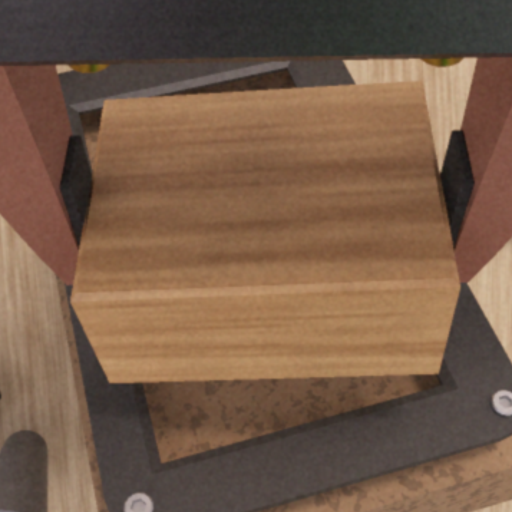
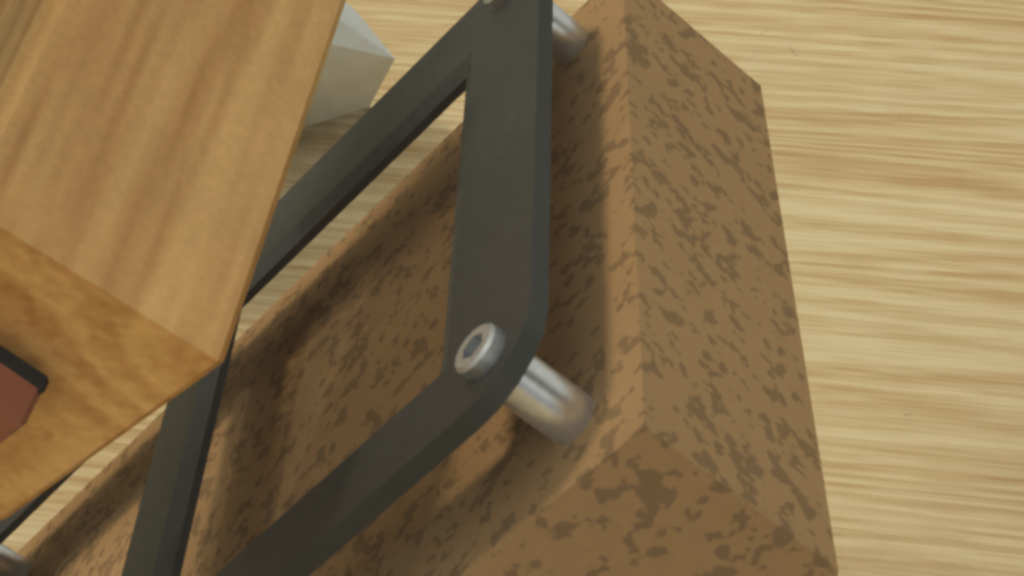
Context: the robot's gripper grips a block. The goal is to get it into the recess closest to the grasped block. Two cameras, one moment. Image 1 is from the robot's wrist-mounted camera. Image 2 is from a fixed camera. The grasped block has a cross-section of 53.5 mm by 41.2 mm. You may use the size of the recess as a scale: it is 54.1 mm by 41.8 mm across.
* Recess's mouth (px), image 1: (271, 326)
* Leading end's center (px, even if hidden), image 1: (270, 278)
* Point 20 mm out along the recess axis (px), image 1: (272, 267)
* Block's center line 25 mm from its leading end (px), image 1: (261, 184)
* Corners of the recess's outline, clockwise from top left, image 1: (117, 276), (362, 216), (444, 382), (160, 461)
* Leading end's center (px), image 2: (185, 238)
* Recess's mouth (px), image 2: (314, 328)
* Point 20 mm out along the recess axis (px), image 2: (158, 218)
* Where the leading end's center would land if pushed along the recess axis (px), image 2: (314, 330)
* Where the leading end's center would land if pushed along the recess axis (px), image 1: (270, 327)
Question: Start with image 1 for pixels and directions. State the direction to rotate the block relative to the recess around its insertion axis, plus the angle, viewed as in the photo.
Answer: counterclockwise, 16.6°
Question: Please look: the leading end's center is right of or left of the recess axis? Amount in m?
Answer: Left, 0.0003 m
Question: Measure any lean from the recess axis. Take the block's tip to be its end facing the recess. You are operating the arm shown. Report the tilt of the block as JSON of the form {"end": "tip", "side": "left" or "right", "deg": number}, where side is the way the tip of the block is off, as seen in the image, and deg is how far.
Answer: {"end": "tip", "side": "right", "deg": 3.3}
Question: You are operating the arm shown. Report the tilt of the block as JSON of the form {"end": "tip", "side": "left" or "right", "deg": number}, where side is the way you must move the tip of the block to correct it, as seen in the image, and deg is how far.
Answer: {"end": "tip", "side": "left", "deg": 3.3}
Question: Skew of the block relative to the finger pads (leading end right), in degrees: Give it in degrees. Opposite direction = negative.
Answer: +3.3
